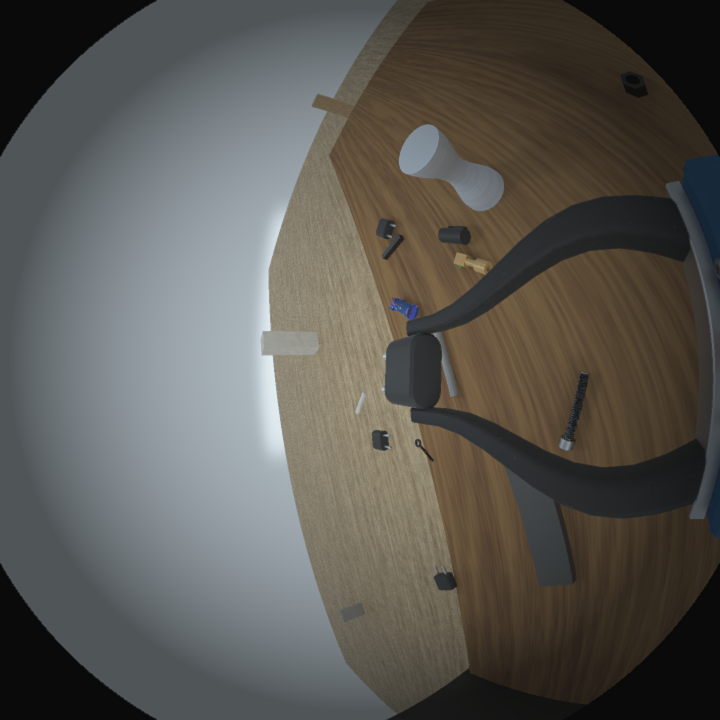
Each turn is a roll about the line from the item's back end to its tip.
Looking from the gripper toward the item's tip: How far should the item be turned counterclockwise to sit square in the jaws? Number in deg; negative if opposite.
+5.4
